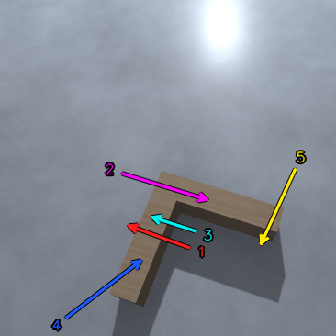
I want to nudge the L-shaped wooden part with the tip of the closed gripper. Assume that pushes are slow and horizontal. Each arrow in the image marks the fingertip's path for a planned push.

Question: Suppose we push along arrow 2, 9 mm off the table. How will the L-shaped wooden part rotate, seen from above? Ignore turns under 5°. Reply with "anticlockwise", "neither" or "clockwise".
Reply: clockwise
